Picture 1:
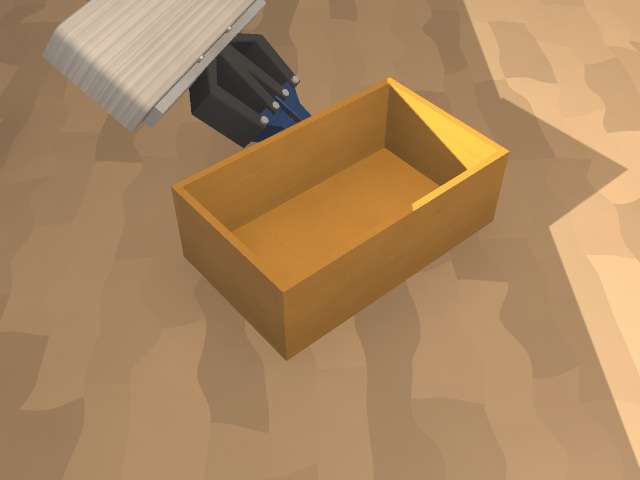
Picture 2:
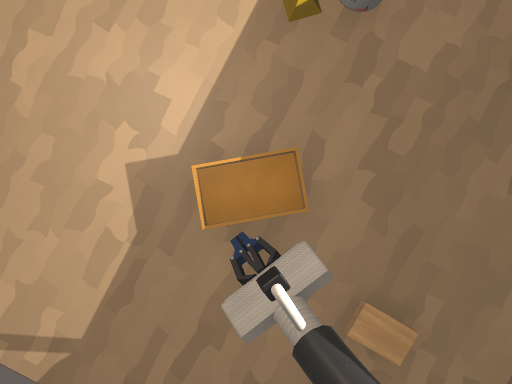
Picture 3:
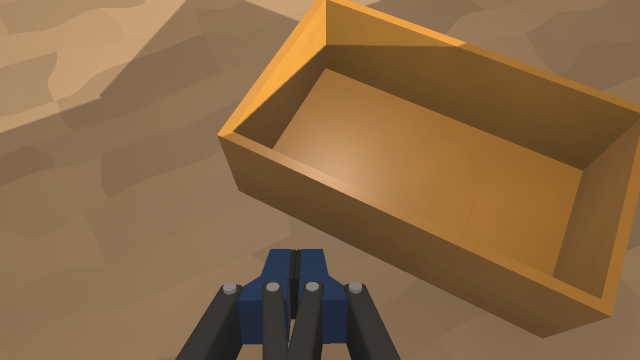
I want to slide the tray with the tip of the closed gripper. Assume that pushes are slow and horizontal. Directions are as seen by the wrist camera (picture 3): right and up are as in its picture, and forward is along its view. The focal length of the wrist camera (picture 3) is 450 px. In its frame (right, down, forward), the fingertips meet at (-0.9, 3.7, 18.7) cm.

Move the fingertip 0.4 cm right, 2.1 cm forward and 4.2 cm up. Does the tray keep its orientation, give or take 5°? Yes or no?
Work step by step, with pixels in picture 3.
The push goes from (297, 269) to (309, 169).
In picture 3, it goes mostly up.
The center of mass is at (423, 161). Projected to the push's height, it's at (420, 169).
The push's line passes left of the center of mass.
Pushing up, left of the center of mass, turns it clockwise.
Answer: No

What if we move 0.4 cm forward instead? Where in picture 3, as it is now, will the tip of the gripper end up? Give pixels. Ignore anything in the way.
(297, 267)
